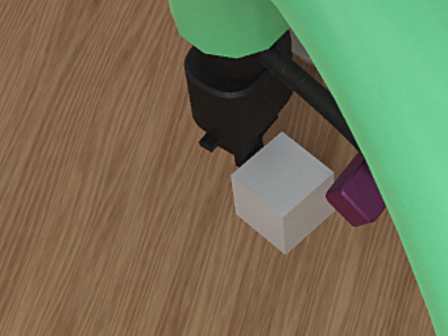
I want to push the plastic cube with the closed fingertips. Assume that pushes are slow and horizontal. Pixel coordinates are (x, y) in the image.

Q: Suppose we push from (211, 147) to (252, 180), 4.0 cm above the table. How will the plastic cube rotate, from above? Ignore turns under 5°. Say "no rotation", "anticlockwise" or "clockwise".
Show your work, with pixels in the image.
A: In the image, it goes mostly right.
The center of mass is at (283, 193). Projected to the push's height, it's at (282, 181).
The push's line passes below the center of mass.
Pushing right, below the center of mass, turns it counterclockwise.
Answer: anticlockwise
